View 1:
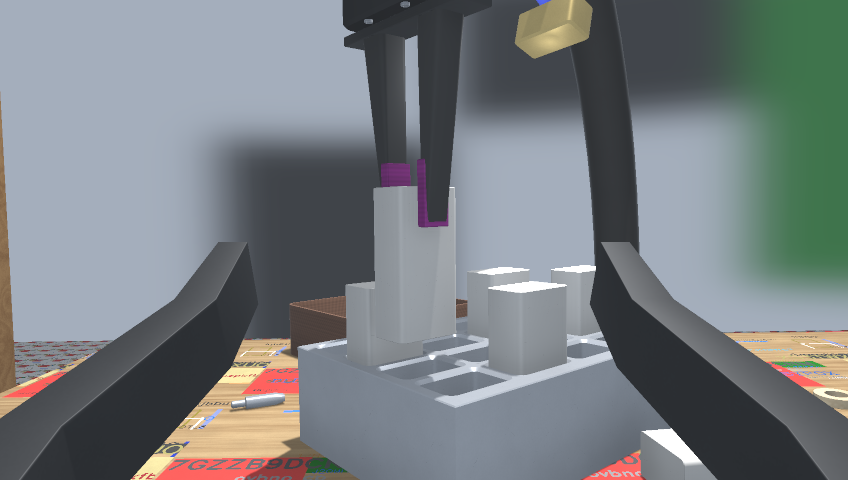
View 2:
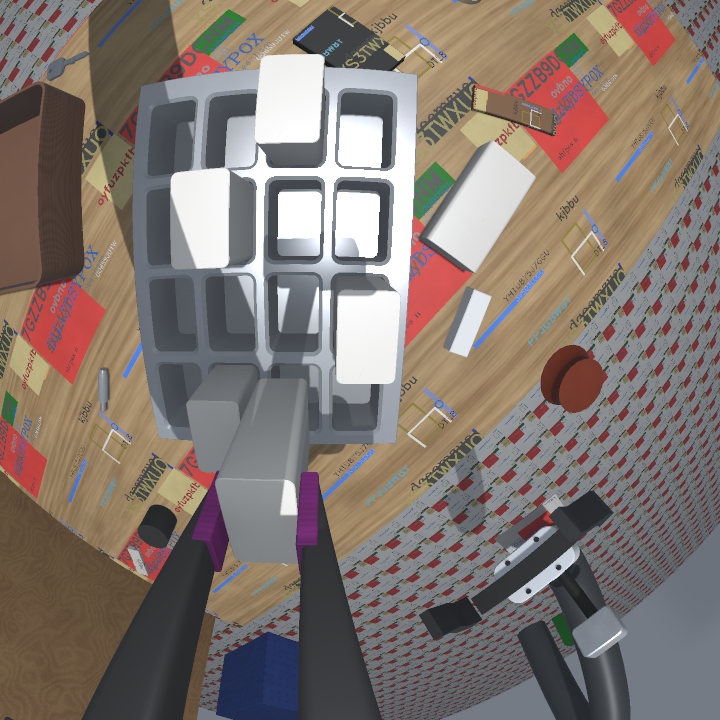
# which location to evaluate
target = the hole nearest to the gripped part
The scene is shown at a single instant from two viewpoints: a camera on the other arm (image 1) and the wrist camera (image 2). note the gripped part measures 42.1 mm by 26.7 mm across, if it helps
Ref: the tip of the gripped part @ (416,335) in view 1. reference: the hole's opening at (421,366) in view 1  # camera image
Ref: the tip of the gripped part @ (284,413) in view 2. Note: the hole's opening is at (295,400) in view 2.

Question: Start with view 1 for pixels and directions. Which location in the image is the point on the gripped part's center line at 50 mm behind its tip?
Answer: (415,249)
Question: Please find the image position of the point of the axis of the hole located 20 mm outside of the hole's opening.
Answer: (420,332)
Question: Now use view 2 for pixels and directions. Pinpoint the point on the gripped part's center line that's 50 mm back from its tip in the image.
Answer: (272,467)
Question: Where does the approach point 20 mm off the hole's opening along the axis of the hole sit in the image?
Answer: (292,417)
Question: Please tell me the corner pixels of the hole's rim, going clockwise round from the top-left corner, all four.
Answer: (269,366), (318,366), (319,432), (274,432)
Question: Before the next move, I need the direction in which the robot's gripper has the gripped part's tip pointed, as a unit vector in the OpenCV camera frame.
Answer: [-0.08, -0.33, 0.94]
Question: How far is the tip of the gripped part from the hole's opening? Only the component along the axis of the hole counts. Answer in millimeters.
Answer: 17.3 mm
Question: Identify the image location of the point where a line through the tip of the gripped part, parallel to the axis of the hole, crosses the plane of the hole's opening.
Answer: (287,400)
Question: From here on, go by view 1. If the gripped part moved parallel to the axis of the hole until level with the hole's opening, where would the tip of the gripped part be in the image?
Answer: (416,364)
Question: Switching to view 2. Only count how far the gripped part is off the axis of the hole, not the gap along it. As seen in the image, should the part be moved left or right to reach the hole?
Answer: Right
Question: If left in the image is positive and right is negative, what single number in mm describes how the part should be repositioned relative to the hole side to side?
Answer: -4.7 mm
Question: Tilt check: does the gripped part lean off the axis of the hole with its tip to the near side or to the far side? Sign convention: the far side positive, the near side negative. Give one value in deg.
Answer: 0
